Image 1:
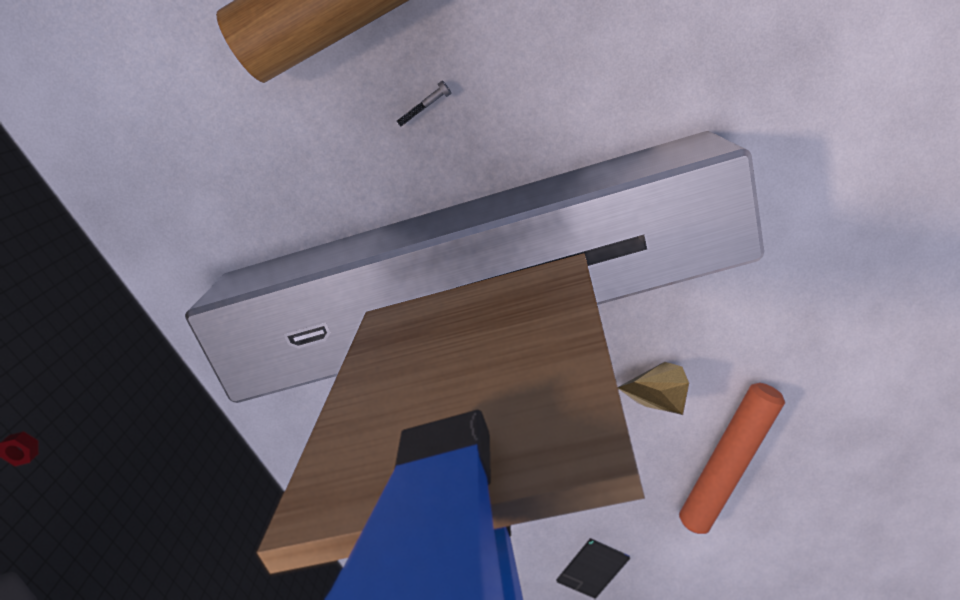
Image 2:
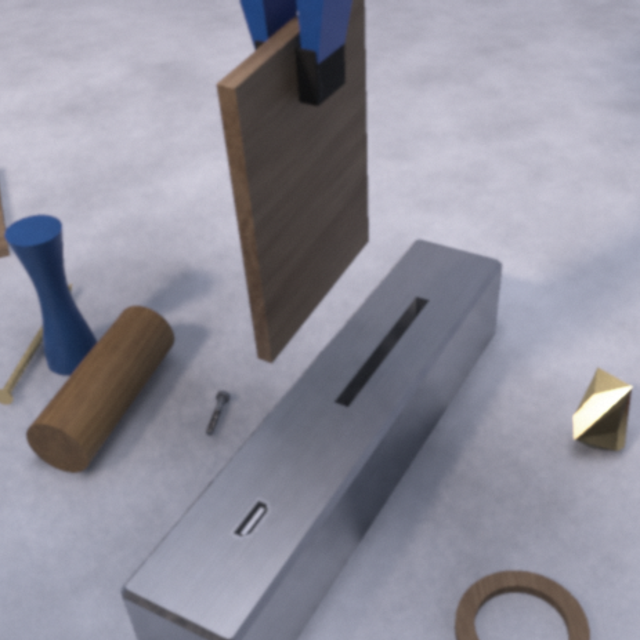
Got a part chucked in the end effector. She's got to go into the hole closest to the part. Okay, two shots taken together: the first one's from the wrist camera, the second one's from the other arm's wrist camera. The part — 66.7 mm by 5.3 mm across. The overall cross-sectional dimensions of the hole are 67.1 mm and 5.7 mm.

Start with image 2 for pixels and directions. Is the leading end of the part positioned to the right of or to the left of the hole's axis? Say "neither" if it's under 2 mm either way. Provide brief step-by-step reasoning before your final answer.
Leading end at [316, 296], hole at [384, 348]
Gap along the axis ≈ 34.9 mm
Pushed straight in, it lands at [322, 374]
Its miss has a component of 63.4 px left
Scale that way ≈ 2.76 px/mm
Offset = 63.4 / 2.76 = 23.0 mm
=> left

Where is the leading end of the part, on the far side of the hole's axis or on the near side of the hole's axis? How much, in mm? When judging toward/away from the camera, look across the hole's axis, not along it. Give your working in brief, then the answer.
Image 2: leading end at [316, 296], hole at [384, 348]
Image 1: leading end at [474, 290], hole at [550, 268]
Let g be the gap along the axis, d the offset away from image 2's camera, and s the offset to the right in image 2
s ≈ -23.0 mm
In image 2 it looks 17.1 mm out along the axis: 0.76 g + 0.65 d + 0.03 s = 17.1
In image 1 it looks -22.9 mm across the axis (right is positive): 0.88 d + 0.48 s = -22.9
Solving: g = 34.9 mm, d = -13.5 mm
=> 13.5 mm to the near side

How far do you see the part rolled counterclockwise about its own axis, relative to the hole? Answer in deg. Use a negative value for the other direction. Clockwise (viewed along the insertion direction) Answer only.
+1

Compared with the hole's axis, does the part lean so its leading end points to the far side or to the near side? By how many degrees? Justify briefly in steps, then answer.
If it were straight, the part would be seen about 53° from end-on
It's seen about 49° from end-on
Its back end leans 53 - 49 = 4° to the near side, so its leading end points to the far side
=> 4° to the far side
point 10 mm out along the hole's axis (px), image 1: [553, 279]
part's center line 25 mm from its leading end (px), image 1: [469, 332]
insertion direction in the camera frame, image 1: [-0.01, -0.40, 0.92]
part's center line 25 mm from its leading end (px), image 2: [312, 235]
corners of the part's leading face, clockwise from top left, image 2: [355, 237], [369, 241], [272, 364], [257, 358]
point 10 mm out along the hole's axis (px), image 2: [384, 327]
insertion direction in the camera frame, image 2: [0.04, 0.72, 0.69]
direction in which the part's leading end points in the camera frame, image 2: [0.04, 0.67, 0.74]
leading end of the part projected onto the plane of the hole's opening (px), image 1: [475, 251]
